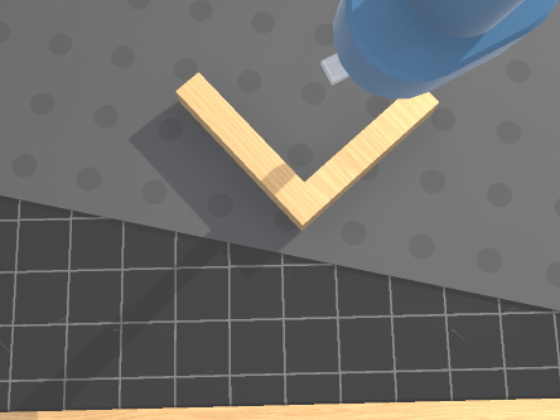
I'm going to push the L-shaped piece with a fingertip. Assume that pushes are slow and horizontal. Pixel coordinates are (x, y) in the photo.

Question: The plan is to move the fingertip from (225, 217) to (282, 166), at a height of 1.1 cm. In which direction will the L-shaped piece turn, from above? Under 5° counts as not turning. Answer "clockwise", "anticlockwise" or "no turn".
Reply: no turn
